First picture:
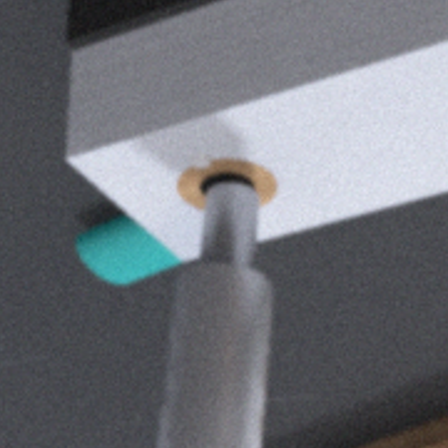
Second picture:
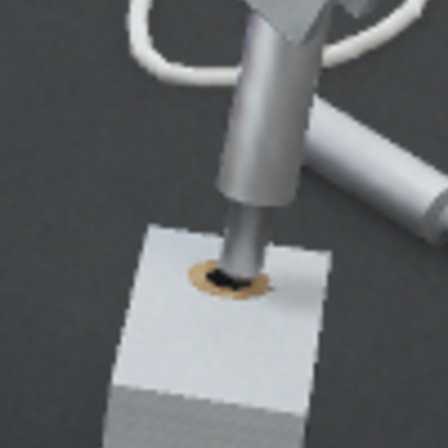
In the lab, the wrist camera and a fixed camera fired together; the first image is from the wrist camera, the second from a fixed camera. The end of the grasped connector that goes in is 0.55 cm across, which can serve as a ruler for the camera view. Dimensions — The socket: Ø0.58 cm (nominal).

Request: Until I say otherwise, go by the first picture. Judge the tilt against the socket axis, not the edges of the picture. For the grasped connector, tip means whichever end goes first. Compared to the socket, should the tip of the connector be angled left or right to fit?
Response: Left.
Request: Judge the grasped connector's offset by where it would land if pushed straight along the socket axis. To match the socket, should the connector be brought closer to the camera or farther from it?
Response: Farther
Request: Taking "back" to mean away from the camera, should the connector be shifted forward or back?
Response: back
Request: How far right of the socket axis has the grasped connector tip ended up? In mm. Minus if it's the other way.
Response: 1
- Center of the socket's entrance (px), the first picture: (227, 187)
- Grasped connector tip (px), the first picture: (233, 191)
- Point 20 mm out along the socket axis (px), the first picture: (228, 363)
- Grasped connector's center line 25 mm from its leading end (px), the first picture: (211, 419)
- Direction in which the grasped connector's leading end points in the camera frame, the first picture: [0.04, -0.90, 0.44]
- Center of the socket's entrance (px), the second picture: (229, 279)
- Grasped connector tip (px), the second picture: (239, 274)
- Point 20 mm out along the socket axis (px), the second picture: (251, 132)
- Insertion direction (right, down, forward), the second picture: [-0.08, 0.89, 0.45]
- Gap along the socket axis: 2 mm
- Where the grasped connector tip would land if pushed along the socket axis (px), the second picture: (237, 285)
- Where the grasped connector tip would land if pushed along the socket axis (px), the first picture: (233, 178)
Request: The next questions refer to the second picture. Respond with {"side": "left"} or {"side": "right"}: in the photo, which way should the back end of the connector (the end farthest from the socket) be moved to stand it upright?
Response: {"side": "left"}
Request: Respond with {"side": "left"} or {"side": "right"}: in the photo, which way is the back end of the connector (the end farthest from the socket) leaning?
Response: {"side": "right"}
